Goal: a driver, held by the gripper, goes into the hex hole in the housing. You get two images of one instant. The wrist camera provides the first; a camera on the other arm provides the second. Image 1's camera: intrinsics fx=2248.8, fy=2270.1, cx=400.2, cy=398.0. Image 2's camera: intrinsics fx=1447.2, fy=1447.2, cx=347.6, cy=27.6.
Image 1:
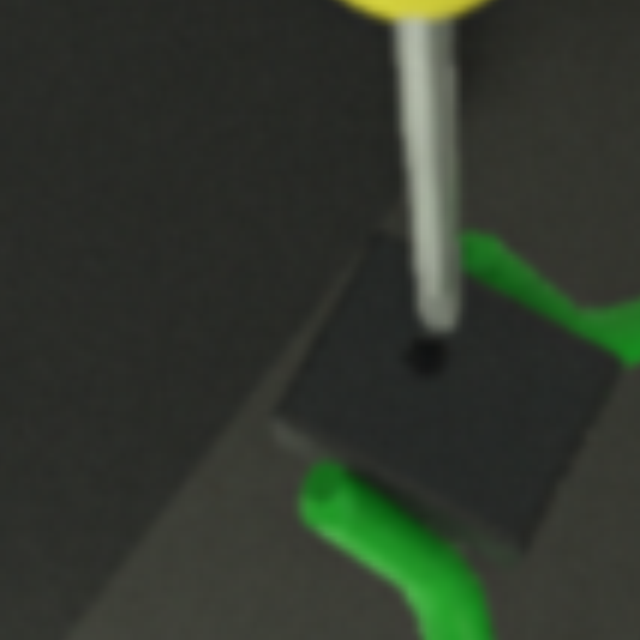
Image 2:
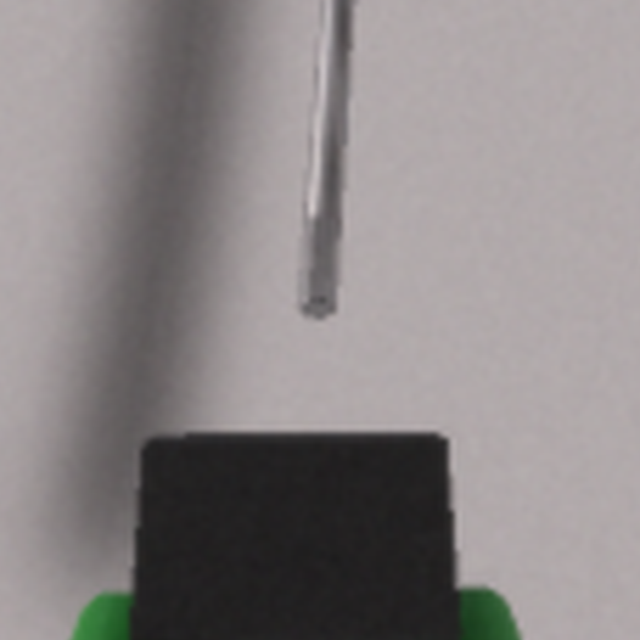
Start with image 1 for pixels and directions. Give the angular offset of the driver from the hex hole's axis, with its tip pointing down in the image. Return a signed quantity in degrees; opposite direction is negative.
5.9

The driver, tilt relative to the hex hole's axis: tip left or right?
Right

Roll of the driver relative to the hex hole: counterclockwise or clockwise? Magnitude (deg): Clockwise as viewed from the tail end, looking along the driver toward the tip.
Unclear from this view: somewhere between 11.0 degrees clockwise and 27.0 degrees counterclockwise. A closer look or another angle would help.
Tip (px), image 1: (441, 313)
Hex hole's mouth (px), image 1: (427, 354)
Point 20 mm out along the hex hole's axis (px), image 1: (429, 308)
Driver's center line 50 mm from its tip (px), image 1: (427, 90)
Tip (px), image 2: (316, 310)
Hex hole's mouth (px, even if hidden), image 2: (316, 516)
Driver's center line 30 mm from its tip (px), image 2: (332, 81)
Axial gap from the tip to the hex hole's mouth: 19.8 mm
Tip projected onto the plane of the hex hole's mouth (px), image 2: (318, 511)
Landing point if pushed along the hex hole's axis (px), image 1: (437, 358)
